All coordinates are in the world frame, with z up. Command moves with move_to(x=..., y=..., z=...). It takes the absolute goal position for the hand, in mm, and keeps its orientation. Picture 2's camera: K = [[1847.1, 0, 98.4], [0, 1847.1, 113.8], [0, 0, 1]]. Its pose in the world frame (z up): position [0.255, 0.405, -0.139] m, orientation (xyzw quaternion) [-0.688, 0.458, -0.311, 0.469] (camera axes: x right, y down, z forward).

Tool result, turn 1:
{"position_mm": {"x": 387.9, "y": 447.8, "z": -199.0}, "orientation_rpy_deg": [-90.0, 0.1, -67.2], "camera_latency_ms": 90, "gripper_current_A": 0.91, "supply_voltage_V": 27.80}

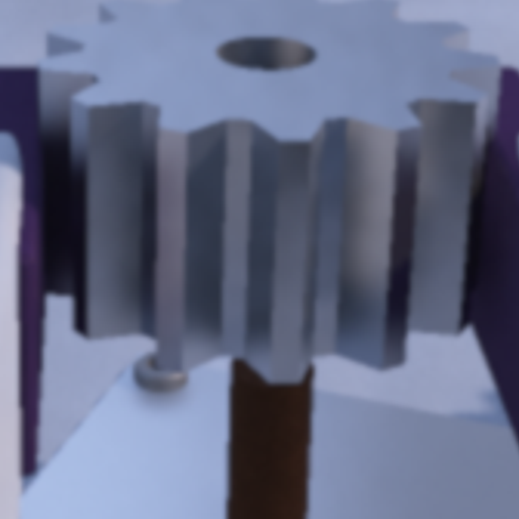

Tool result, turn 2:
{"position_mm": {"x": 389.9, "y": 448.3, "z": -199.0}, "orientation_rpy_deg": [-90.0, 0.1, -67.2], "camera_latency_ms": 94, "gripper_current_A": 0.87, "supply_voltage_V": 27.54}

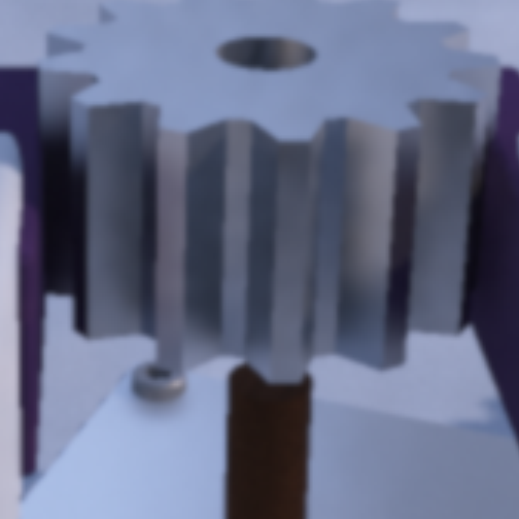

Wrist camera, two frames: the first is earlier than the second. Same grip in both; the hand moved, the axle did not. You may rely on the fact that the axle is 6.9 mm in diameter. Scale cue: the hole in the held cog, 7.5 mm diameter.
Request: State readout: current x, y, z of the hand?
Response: {"x": 389.9, "y": 448.3, "z": -199.0}

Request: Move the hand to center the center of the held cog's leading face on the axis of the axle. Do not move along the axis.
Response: move_to(x=392.3, y=447.8, z=-199.0)

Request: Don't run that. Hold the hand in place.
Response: move_to(x=389.9, y=448.3, z=-199.0)

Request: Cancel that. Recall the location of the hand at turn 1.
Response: {"x": 387.9, "y": 447.8, "z": -199.0}

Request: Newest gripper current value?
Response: 0.87 A
